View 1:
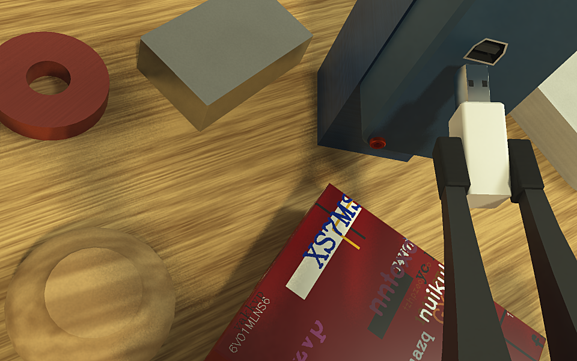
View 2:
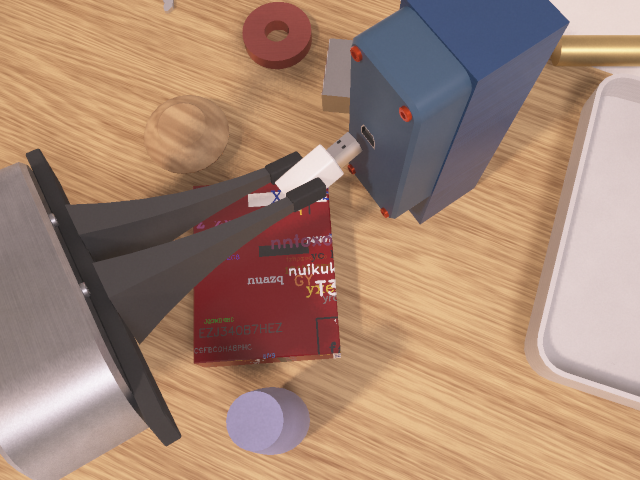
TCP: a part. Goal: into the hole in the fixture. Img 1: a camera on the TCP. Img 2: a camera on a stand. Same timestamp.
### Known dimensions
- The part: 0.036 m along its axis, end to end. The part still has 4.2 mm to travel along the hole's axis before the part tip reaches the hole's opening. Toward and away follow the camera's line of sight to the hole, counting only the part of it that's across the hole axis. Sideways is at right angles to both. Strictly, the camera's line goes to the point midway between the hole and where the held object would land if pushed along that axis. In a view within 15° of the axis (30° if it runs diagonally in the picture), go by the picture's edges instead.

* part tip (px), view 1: (472, 70)
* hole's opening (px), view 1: (487, 51)
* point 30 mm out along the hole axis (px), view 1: (504, 147)
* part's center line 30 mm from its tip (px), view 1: (480, 177)
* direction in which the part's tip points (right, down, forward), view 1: [0.02, -0.95, 0.30]
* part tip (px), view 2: (355, 139)
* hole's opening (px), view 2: (368, 135)
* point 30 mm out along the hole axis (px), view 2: (306, 175)
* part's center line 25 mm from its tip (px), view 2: (307, 179)
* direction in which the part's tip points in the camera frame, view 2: [0.77, -0.64, -0.04]
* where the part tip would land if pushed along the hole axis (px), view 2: (363, 134)
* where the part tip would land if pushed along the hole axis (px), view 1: (470, 57)
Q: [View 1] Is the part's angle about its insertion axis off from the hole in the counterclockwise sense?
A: Yes.
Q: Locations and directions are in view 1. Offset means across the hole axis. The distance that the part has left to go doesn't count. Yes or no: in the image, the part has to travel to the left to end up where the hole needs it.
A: No
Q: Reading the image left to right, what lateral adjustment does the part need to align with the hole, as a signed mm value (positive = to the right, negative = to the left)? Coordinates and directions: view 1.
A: +5 mm
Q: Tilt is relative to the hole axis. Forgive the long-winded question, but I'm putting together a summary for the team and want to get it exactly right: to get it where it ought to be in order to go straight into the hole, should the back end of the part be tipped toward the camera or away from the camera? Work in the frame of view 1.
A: Toward
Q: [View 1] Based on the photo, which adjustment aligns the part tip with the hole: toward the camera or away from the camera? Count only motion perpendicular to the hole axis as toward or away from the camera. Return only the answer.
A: toward
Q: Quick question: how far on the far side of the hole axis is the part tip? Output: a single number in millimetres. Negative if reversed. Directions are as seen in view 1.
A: 1
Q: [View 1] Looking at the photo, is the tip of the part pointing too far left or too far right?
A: It's pointing too far right.
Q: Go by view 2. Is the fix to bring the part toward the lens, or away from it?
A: Toward the lens, 5 mm.
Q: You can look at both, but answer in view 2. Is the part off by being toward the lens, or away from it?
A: Away from the lens, 5 mm.
